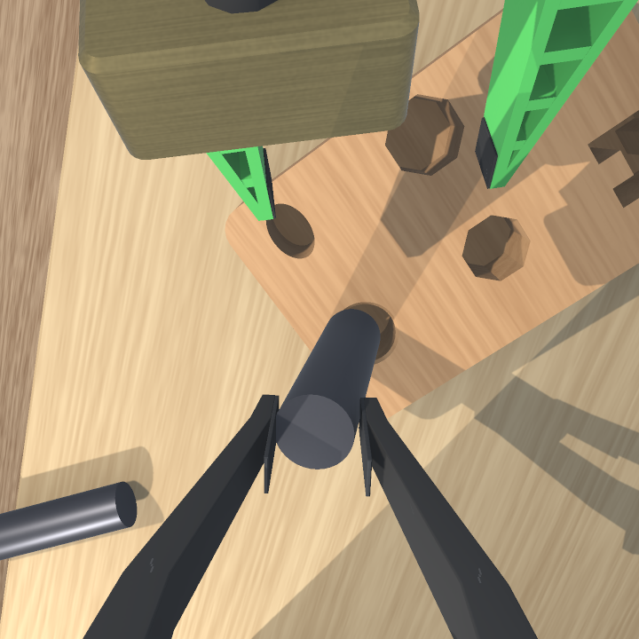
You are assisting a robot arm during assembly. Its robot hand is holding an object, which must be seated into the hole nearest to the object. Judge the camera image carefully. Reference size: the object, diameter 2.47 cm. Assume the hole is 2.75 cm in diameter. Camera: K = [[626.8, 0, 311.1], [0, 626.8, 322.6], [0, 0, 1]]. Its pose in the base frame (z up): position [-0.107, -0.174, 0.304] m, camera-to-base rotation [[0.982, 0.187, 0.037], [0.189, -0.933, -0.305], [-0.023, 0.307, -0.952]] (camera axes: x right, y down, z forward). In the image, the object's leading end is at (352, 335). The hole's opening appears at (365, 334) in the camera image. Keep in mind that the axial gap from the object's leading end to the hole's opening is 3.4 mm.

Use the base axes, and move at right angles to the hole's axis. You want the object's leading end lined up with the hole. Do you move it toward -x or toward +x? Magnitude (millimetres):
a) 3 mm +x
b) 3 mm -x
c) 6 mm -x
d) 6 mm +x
d
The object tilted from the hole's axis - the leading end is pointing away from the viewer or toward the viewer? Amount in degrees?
2° away
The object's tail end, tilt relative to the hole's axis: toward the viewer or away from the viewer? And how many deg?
2° toward
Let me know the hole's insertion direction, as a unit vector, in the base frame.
[0.00, 0.00, -1.00]
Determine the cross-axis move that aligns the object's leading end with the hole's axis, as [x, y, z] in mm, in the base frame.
[5.8, 0.6, 0.0]
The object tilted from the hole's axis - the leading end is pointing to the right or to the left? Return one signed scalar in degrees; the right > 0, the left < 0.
9
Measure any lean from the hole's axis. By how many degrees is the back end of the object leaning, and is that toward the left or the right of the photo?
9°, toward the left.
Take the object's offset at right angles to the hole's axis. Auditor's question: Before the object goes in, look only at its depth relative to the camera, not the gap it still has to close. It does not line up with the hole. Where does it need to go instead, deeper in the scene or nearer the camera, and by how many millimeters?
Deeper in the scene, 1 mm
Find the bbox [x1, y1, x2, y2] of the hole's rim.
[334, 304, 395, 363]
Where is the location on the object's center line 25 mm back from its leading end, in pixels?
(344, 354)
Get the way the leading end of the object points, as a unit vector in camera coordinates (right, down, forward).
[0.18, -0.29, 0.94]
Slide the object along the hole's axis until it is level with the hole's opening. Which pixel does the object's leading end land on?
(352, 333)
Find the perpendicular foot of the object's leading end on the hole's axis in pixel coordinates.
(365, 336)
